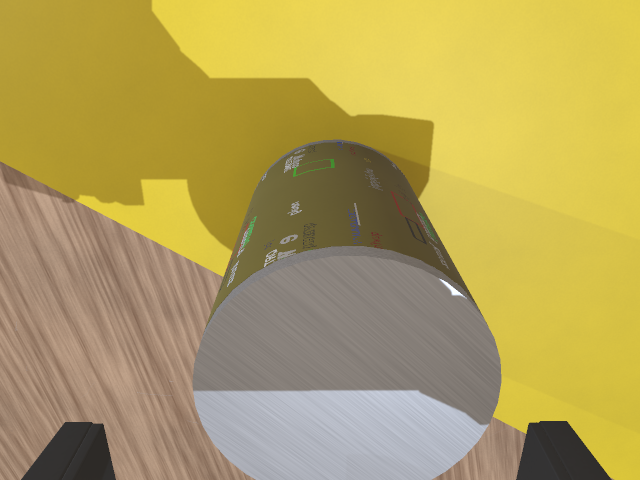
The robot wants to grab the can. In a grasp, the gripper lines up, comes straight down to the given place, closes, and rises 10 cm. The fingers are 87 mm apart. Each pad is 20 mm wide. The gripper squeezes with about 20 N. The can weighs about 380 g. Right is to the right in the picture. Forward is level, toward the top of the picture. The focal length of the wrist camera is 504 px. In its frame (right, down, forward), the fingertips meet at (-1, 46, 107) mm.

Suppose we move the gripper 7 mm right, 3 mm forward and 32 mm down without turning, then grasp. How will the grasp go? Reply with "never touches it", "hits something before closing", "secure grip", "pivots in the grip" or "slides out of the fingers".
secure grip
